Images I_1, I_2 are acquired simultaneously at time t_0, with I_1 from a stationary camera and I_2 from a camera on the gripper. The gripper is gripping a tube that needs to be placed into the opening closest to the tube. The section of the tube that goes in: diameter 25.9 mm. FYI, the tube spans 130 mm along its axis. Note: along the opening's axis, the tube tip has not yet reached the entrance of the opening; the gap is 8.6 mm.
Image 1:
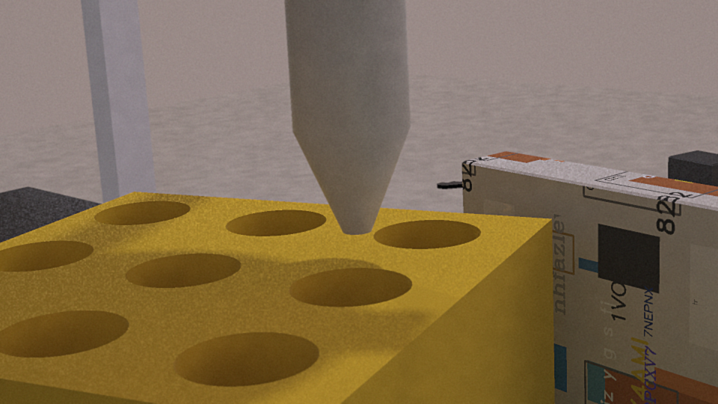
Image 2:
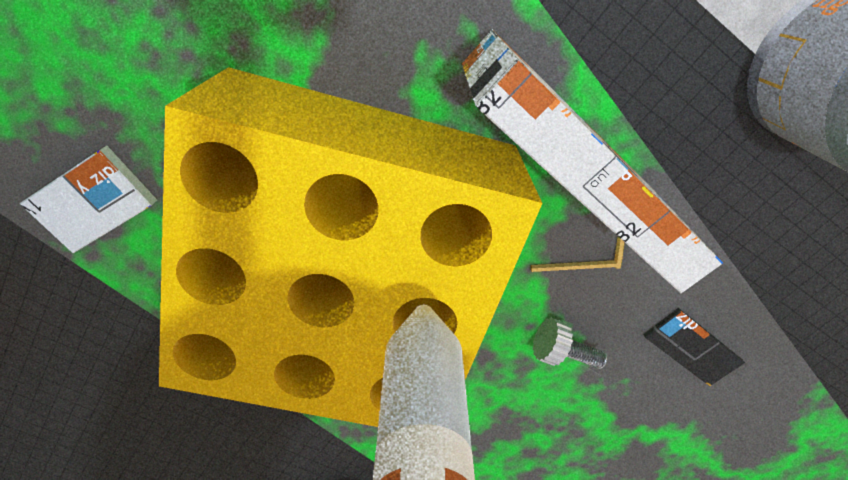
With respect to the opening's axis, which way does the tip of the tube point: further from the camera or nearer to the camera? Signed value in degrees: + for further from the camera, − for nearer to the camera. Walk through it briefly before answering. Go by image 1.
If it were straight, the tube would be seen about 75° from end-on
It's seen about 76° from end-on
Its rear end leans 76 - 75 = 1° further from the camera, so its tip points nearer to the camera
Answer: -1

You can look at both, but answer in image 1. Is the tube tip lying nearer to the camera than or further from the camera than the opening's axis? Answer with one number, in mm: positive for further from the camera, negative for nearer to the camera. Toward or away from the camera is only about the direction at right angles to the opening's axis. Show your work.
Image 1: tip at [357, 231], opening at [350, 286]
Image 2: tip at [423, 311], opening at [424, 324]
Let g be the gap along the axis, d the offset away from image 1's camera, and s the offset to the right in image 1
s ≈ 2.1 mm
In image 1 it looks 12.1 mm out along the axis: 0.95 g + 0.31 d = 12.1
In image 2 it looks -4.6 mm out along the axis: 0.64 g - 0.76 d - 0.15 s = -4.6
Solving: g = 8.5 mm, d = 12.8 mm
Answer: 12.8
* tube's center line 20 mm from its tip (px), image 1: [352, 142]
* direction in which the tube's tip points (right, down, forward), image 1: [0.05, 0.97, 0.22]
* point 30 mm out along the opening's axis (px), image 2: [425, 378]
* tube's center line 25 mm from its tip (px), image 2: [423, 356]
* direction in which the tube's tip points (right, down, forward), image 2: [0.00, -0.48, 0.88]
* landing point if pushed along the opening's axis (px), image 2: [423, 298]
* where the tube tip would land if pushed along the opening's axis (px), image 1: [359, 268]
